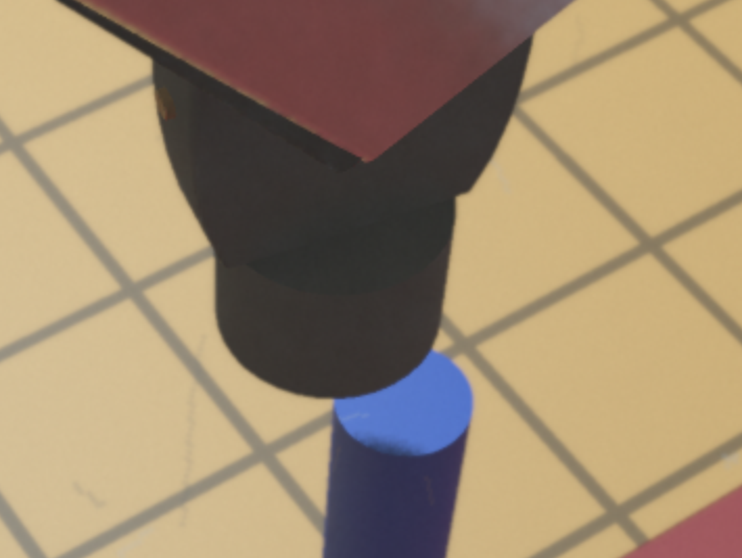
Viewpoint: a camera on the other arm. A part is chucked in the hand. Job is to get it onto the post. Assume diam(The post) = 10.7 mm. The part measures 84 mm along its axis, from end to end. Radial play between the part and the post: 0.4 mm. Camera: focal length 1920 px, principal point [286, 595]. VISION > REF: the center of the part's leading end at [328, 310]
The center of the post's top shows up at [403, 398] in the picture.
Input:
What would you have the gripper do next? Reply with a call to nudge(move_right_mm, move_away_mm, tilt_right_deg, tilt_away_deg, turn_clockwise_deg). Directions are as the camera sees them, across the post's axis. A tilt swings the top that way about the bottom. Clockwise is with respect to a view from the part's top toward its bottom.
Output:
nudge(6.1, 2.9, 0, 0, 0)
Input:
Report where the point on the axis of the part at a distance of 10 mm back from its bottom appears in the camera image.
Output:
[334, 212]
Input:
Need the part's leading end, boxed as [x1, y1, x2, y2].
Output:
[214, 225, 440, 402]
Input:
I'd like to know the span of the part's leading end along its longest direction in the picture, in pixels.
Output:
226 px
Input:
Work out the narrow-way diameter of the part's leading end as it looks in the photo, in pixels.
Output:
176 px
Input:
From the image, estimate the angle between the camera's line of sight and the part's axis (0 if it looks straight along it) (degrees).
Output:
39.5°
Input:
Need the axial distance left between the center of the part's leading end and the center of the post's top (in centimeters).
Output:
1.30 cm
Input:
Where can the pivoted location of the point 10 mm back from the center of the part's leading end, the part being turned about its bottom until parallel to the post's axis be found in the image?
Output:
[334, 212]
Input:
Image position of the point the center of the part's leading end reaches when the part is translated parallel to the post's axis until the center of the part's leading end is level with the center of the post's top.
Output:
[320, 421]
